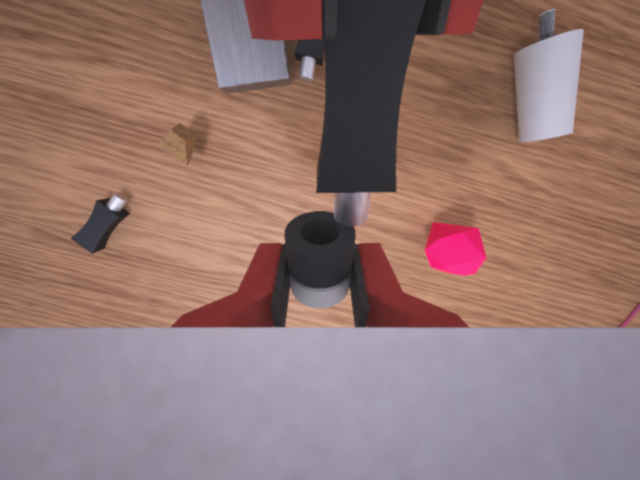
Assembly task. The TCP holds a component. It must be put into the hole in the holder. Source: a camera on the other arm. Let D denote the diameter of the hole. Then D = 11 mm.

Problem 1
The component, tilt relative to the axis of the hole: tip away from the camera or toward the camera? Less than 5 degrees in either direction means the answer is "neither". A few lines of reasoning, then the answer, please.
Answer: Tip at [350, 217]
30 mm back along its center line: [359, 100]
If it were straight, that would be at [361, 101]
The difference has a component of 0.9 px away from the camera
At about 1.26 px/mm, that's 0.9 / 1.26 = 0.7 mm
Its back end leans asin(0.7 / 30) = 1° that way, so its tip points toward the camera
Final answer: neither
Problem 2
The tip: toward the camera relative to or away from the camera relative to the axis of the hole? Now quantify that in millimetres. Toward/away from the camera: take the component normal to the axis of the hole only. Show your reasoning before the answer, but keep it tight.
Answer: Tip at [350, 217], hole at [320, 231]
Gap along the axis ≈ 1.8 mm
Pushed straight in, it lands at [350, 222]
Its miss has a component of 11.0 px away from the camera
Scale that way ≈ 2.19 px/mm
Offset = 11.0 / 2.19 = 5.0 mm
Final answer: Away, 5.0 mm
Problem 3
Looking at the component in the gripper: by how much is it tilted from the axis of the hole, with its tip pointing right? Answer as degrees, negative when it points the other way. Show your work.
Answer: Tip at [350, 217]
30 mm back along its center line: [359, 100]
If it were straight, that would be at [361, 101]
The difference has a component of 1.8 px left
At about 4.77 px/mm, that's 1.8 / 4.77 = 0.4 mm
Its back end leans asin(0.4 / 30) = 1° that way, so its tip points right
Final answer: +1
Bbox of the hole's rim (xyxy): [300, 219, 339, 244]
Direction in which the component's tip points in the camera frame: [0.01, 0.76, 0.65]
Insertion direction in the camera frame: [0.00, 0.75, 0.66]
